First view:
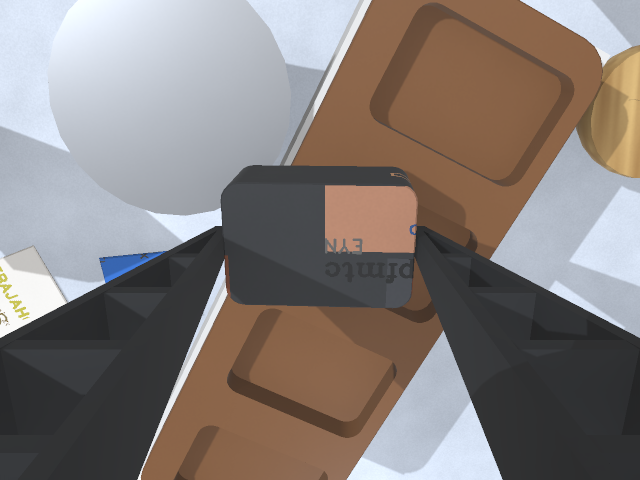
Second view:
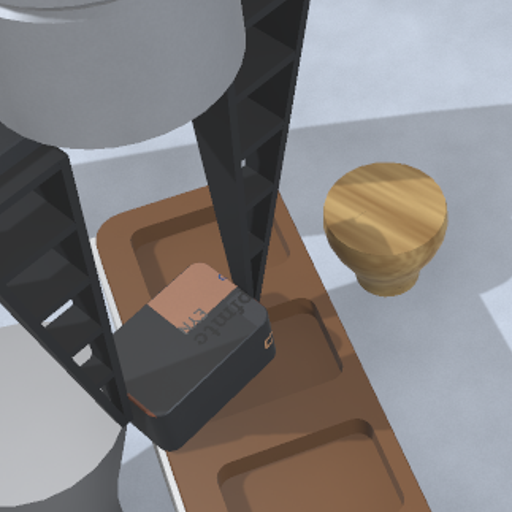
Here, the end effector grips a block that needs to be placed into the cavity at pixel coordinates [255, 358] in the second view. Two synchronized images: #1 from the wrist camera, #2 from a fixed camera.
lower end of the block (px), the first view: (322, 222)
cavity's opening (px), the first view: (384, 249)
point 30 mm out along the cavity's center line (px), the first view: (397, 292)
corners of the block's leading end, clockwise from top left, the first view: (236, 164), (409, 166), (403, 276), (242, 273)
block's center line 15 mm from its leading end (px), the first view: (319, 239)
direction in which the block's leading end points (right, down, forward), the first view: [0.05, -0.33, 0.94]
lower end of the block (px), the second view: (190, 373)
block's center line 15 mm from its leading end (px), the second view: (182, 347)
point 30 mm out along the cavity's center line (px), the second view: (245, 300)
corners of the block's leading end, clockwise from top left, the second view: (98, 395), (209, 295), (282, 351), (171, 458)
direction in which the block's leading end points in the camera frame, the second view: [0.11, 0.62, 0.78]
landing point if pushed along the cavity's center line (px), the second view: (192, 379)
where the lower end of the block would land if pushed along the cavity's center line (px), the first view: (322, 219)

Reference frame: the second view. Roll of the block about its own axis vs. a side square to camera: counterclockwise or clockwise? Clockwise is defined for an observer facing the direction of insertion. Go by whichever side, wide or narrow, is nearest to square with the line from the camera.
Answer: counterclockwise

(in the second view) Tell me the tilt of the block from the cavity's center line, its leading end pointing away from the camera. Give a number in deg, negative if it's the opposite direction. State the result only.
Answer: +2

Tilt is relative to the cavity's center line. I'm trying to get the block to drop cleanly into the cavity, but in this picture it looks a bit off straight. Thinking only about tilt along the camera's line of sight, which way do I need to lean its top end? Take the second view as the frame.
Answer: Away from the camera

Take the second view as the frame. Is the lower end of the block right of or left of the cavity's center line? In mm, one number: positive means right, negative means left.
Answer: -20

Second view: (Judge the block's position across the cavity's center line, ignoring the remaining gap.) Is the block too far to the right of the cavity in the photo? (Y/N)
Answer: N

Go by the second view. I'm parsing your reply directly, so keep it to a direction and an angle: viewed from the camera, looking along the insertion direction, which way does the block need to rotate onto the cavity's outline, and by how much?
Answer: clockwise 27°

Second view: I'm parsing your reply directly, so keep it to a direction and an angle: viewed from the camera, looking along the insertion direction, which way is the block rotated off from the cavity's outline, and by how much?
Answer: counterclockwise 27°

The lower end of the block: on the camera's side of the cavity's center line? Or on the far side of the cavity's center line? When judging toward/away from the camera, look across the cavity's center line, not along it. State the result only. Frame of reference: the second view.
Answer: camera's side

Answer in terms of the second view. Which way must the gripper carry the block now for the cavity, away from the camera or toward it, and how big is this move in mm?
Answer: Away from the camera, 3 mm.

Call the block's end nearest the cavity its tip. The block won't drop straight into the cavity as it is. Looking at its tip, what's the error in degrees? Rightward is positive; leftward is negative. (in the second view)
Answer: +2°

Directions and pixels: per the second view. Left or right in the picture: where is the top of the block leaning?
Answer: Left

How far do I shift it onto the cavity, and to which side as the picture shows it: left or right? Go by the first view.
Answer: 16 mm to the right

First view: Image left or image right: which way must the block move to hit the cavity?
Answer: Image right
